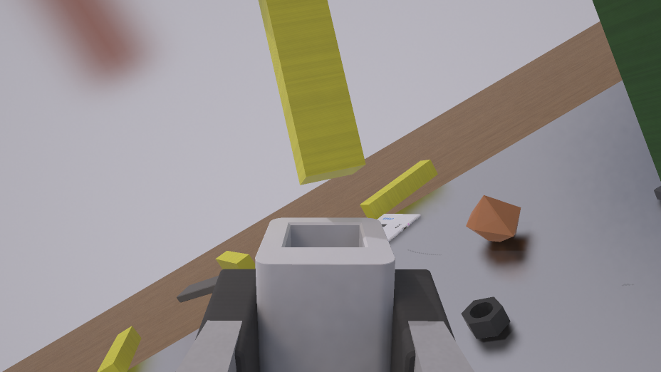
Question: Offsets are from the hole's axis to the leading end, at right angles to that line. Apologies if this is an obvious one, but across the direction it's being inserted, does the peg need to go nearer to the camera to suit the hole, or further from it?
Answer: nearer
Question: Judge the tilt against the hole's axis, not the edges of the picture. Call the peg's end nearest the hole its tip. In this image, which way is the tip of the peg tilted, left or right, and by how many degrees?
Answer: Right, 13 degrees
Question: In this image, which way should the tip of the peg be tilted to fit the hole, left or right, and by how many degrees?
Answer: Left, 13 degrees
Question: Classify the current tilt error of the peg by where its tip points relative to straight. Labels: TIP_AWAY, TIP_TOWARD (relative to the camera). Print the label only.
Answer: TIP_TOWARD
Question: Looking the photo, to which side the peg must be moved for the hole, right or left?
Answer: Left
